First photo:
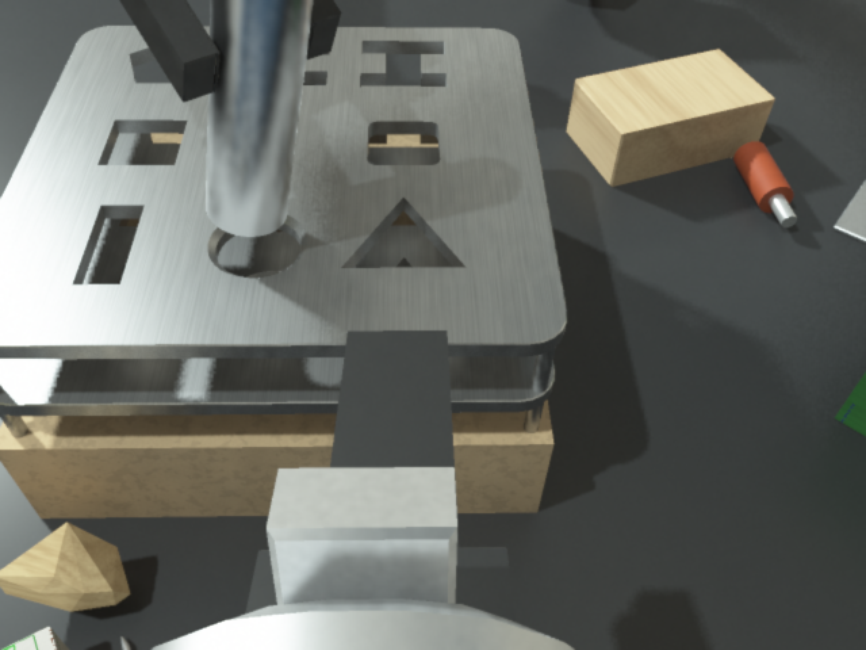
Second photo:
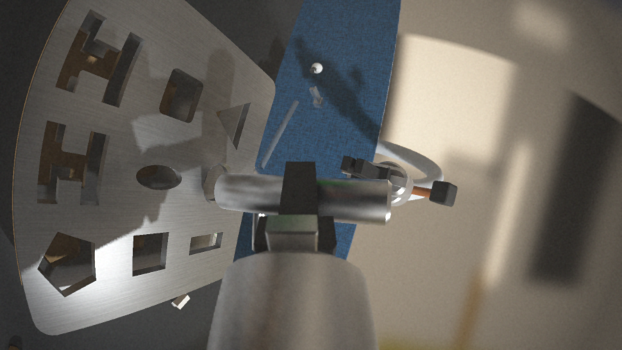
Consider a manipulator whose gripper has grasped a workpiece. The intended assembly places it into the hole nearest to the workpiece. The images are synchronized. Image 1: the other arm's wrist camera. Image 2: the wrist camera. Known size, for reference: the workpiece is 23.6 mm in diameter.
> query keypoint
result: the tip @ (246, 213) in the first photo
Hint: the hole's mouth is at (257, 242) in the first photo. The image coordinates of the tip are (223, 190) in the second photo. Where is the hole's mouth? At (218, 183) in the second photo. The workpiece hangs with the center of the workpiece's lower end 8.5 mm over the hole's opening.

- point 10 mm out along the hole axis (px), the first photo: (252, 217)
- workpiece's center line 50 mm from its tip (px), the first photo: (257, 65)
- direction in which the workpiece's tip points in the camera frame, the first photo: [-0.22, 0.65, 0.73]
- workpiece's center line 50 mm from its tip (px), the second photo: (293, 196)
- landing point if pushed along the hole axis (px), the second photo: (214, 187)
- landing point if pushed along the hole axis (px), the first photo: (250, 235)
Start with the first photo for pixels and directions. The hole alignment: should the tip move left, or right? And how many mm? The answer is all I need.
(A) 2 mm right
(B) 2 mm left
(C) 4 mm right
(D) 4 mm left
A
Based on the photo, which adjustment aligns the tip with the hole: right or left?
right
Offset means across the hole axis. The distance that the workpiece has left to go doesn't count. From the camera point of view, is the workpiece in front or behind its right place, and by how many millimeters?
Behind, 4 mm
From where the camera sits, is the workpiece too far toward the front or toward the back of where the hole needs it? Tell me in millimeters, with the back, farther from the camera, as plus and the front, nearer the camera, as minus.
+4 mm
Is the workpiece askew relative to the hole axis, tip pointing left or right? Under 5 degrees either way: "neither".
left
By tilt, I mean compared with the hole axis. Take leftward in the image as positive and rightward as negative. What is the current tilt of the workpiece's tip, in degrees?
11°
